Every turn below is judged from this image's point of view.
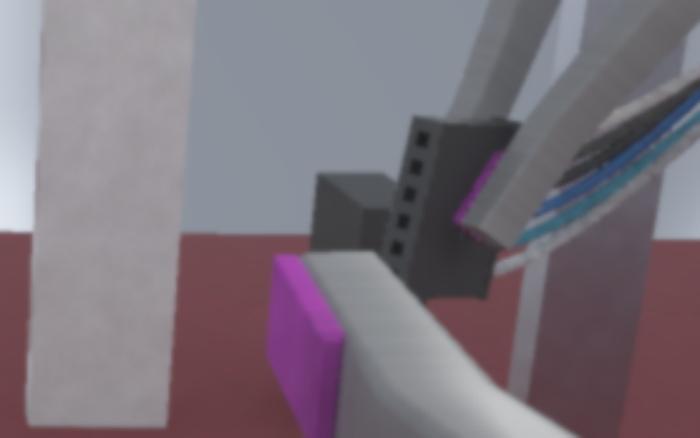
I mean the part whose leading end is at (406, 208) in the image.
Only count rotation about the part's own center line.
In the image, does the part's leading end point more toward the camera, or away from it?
toward
